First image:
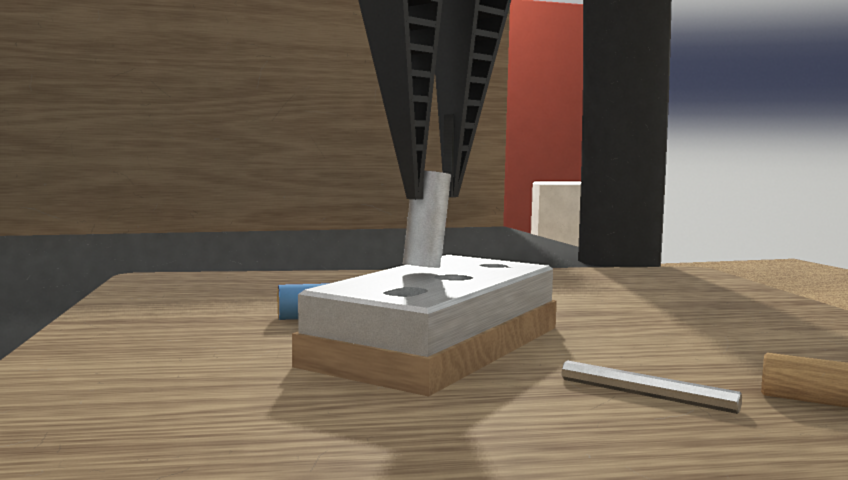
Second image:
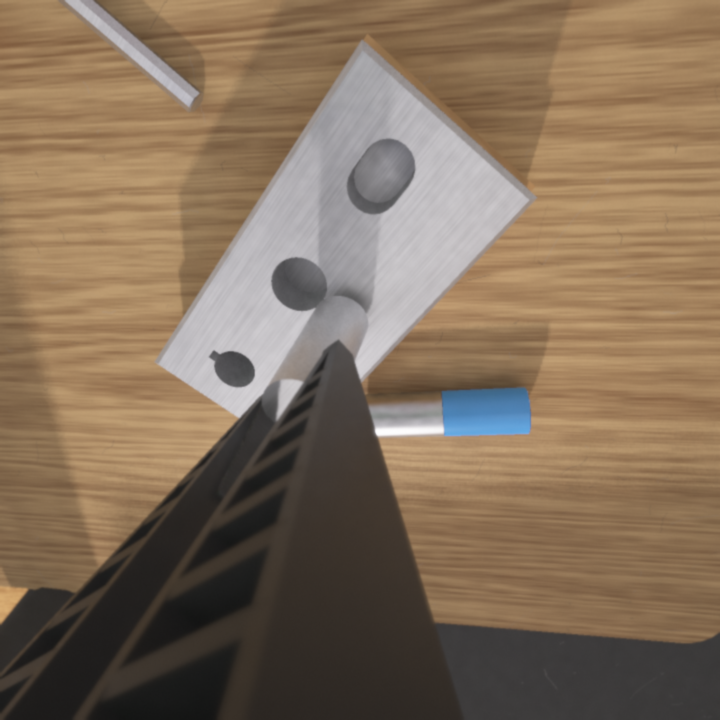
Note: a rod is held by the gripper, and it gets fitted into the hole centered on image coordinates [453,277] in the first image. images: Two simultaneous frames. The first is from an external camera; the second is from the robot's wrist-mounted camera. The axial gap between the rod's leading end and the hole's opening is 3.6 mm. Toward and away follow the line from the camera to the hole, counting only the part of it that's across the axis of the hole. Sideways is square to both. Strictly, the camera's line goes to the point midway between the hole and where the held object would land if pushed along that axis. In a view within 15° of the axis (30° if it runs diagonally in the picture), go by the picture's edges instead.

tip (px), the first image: (421, 266)
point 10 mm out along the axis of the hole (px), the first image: (454, 255)
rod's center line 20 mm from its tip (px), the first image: (426, 223)
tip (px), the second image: (340, 321)
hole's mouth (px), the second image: (299, 284)
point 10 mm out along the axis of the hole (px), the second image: (291, 296)
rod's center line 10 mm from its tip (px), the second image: (332, 337)
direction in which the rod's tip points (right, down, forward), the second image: [0.22, -0.54, 0.81]
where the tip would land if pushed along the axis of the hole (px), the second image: (342, 316)
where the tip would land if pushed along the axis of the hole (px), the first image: (421, 273)

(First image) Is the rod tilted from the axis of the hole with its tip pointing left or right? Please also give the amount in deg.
5.2° left

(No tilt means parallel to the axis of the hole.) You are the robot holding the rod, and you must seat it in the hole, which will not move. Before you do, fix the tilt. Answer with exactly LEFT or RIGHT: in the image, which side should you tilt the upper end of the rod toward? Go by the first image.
LEFT

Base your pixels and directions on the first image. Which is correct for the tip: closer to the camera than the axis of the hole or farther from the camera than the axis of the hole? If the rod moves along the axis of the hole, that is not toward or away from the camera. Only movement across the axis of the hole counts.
farther

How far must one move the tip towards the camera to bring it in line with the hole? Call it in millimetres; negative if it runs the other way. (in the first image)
8.3

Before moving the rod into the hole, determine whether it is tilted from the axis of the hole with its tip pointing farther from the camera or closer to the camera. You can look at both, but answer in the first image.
closer

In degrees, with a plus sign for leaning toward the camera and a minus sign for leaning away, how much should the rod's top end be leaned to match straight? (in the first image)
+6.2°

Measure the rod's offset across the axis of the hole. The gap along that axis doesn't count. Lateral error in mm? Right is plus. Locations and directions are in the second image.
16.9 mm

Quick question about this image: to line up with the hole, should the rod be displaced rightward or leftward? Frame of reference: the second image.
It should be displaced leftward.
